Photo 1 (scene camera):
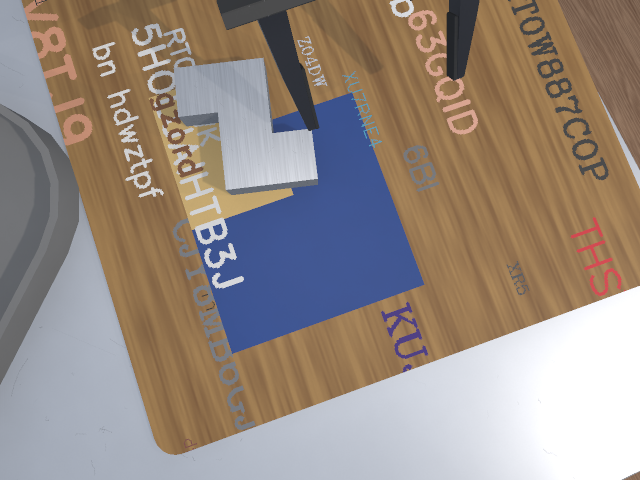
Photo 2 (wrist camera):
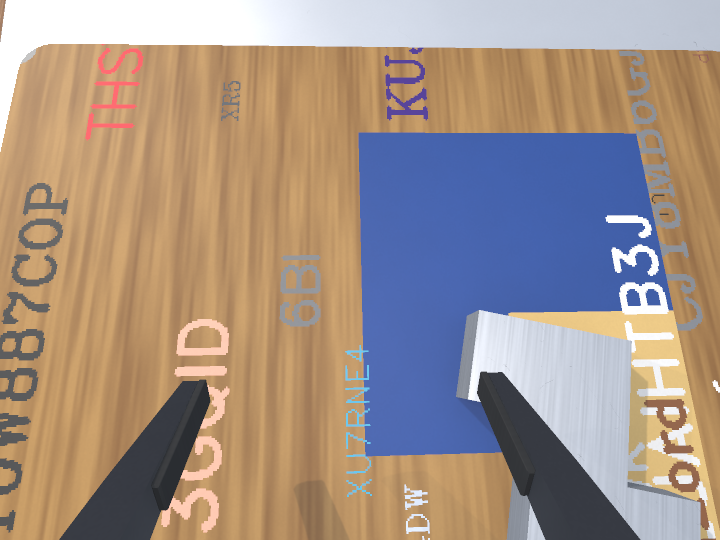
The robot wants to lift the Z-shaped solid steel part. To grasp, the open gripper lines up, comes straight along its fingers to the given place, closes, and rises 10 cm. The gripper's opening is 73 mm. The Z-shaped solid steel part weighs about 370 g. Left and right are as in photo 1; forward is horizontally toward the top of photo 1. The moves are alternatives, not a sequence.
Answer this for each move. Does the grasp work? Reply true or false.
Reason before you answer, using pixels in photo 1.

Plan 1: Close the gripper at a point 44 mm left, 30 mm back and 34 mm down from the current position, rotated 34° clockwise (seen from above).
Open fingertips: (242, 161) and (361, 190)
Their height above the table: -3 mm
Way in: a finger hits the Z-shaped solid steel part at (243, 119).
Answer: false

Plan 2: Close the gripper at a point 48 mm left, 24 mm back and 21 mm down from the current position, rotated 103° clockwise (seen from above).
Open fingertips: (286, 97) and (301, 223)
Their height above the table: 10 mm
Way in: clear.
The fingers overlap it by 8 mm from their tips.
Width at the pads: 28 mm
Once gripped, the pads press on it head-on.
Weight: about 370 g
Center of mass: (247, 127)
The pads can hold that.
Answer: true

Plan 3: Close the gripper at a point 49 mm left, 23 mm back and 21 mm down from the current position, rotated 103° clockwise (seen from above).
Open fingertips: (284, 95) and (300, 220)
Their height above the table: 10 mm
Way in: clear.
The fingers overlap it by 8 mm from their tips.
Width at the pads: 28 mm
Once gripped, the pads press on it head-on.
Weight: about 370 g
Center of mass: (247, 127)
The pads can hold that.
Answer: true
